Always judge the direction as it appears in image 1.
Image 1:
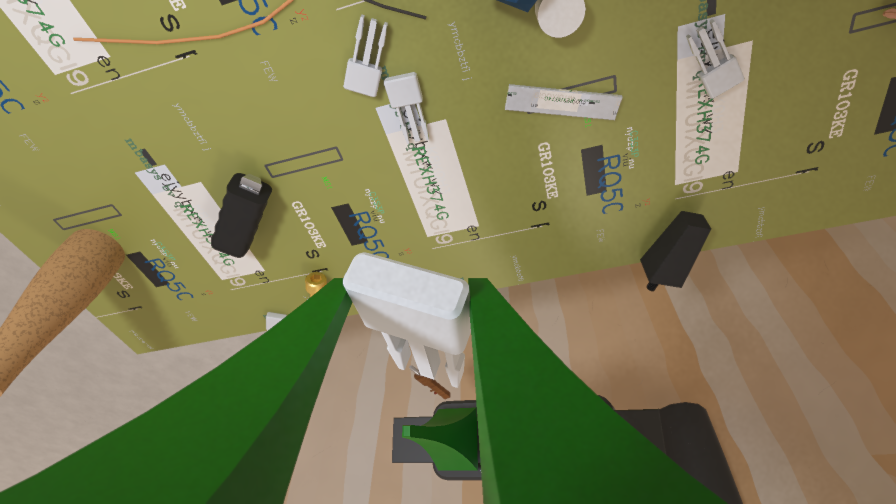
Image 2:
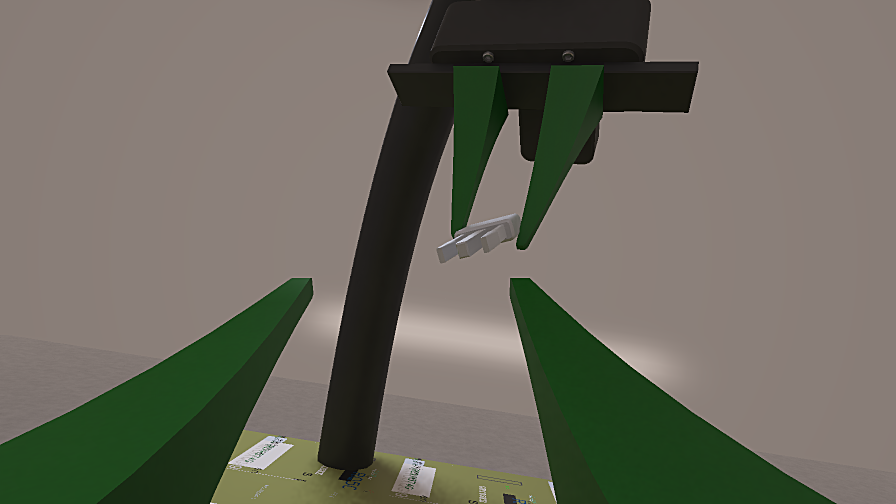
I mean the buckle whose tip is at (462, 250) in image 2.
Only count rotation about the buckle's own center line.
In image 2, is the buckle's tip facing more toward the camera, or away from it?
toward

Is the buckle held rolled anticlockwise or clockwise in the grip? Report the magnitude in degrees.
clockwise, 19 degrees
